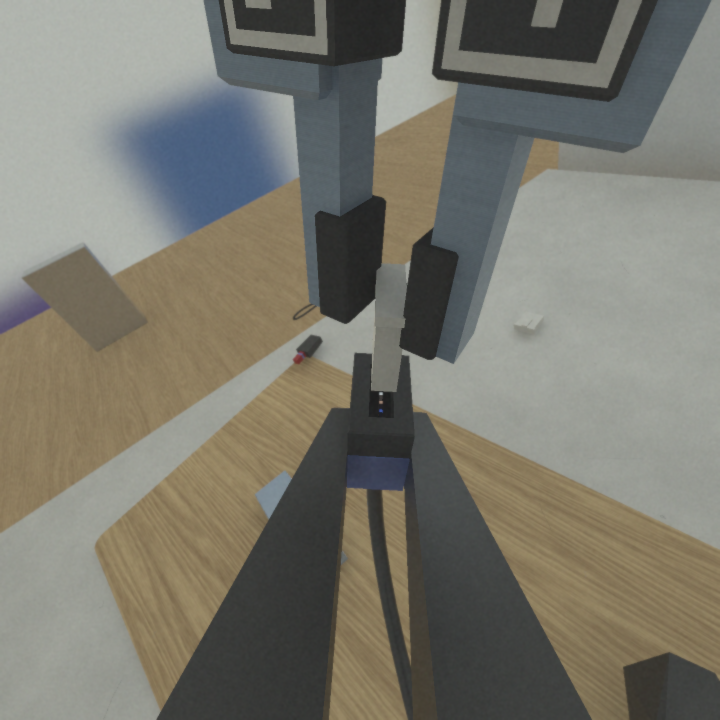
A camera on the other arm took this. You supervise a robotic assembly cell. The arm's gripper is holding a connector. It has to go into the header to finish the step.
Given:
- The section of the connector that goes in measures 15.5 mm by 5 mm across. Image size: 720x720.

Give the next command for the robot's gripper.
It's lined up and straight, so guide it straight in.
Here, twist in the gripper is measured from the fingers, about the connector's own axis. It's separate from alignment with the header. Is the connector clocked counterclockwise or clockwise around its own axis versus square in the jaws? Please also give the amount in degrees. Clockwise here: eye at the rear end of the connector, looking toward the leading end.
Counterclockwise, 30 degrees
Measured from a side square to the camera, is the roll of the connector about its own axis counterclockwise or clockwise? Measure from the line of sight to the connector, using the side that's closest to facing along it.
Counterclockwise
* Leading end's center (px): (383, 364)
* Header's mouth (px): (381, 389)
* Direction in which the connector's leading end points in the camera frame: [-0.03, 0.72, 0.70]
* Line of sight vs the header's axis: 42 degrees
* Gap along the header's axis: 7.9 mm
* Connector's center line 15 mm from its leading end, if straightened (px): (389, 307)
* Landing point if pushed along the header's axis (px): (381, 389)
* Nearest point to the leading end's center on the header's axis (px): (384, 364)
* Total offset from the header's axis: 0.1 mm
